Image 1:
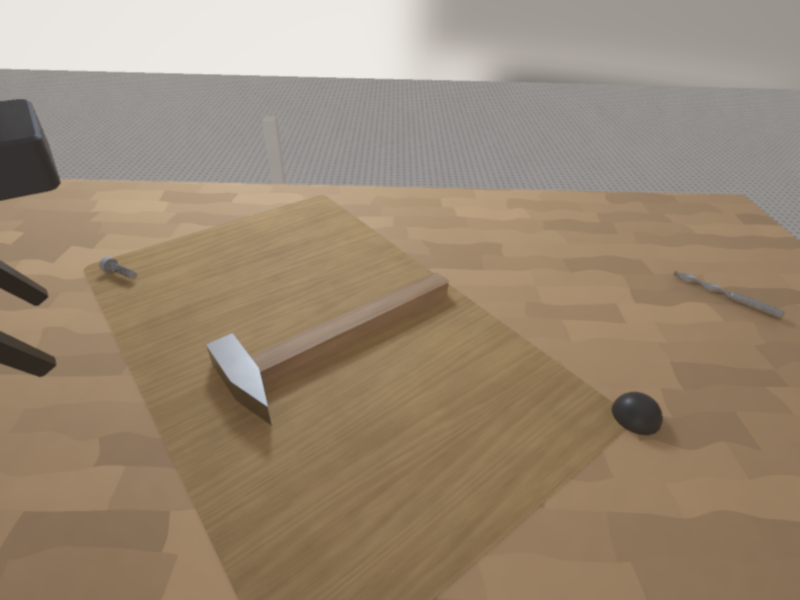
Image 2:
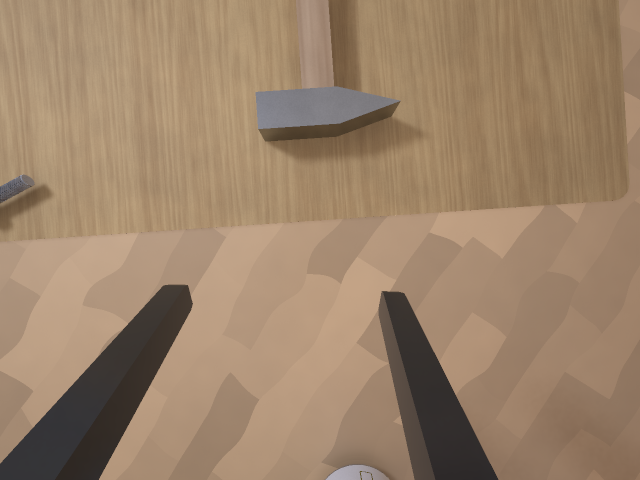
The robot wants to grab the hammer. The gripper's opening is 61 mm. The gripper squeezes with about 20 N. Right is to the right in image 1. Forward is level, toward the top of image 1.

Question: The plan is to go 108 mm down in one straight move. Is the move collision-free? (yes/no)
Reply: no
